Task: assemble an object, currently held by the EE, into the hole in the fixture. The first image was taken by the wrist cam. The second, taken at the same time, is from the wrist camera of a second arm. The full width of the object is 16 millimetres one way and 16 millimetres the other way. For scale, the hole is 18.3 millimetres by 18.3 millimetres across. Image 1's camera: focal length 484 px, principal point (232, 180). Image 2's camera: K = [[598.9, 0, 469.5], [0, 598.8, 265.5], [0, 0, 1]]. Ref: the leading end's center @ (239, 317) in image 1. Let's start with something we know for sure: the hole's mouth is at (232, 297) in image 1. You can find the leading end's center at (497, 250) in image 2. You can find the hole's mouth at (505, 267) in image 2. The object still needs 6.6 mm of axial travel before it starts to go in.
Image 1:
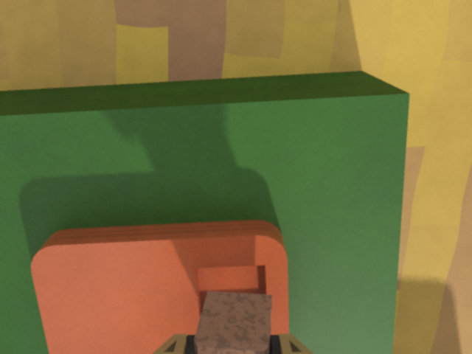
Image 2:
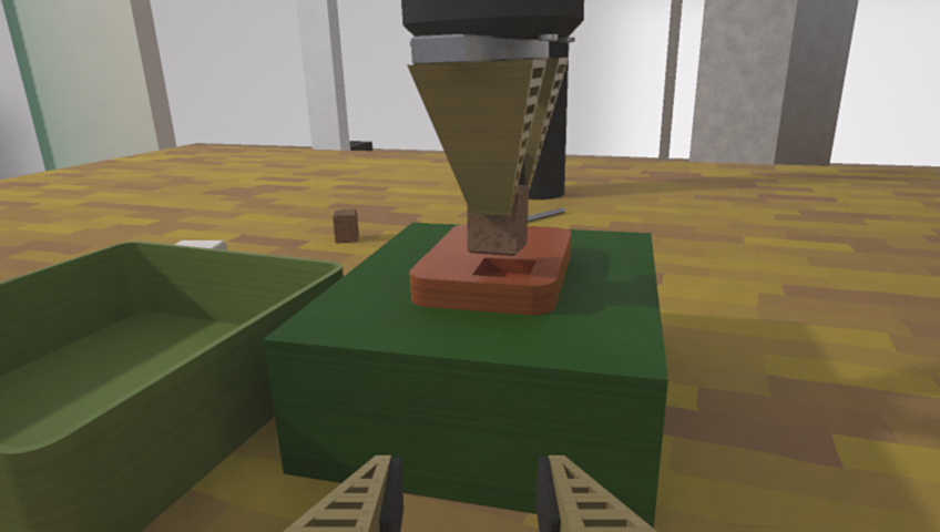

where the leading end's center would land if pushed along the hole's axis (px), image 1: (239, 303)
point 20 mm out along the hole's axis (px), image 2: (504, 209)
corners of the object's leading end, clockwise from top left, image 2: (470, 253), (483, 244), (523, 247), (514, 256)
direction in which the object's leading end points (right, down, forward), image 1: [0.11, -0.33, 0.94]
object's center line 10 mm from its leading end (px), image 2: (498, 220)
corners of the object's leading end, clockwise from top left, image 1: (212, 292), (268, 295), (266, 342), (212, 339)
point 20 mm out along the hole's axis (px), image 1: (232, 346)
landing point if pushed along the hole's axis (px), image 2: (498, 269)
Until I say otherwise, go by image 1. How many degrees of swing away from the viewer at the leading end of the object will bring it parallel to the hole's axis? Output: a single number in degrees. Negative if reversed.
0.1
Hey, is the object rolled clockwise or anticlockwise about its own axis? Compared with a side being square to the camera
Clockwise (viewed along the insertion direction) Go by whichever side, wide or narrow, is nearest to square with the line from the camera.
anticlockwise
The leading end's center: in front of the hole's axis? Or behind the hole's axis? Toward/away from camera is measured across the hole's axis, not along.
behind
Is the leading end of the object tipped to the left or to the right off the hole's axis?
right
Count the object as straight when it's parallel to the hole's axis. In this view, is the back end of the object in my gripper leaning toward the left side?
Yes
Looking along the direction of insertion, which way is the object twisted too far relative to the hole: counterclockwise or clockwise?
clockwise
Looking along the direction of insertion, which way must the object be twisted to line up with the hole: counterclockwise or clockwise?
counterclockwise
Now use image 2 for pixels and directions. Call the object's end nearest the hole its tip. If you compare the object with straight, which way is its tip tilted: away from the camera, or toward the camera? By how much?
Toward the camera, 5.9 degrees
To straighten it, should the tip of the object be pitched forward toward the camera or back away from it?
The tip should be pitched back away from the camera.
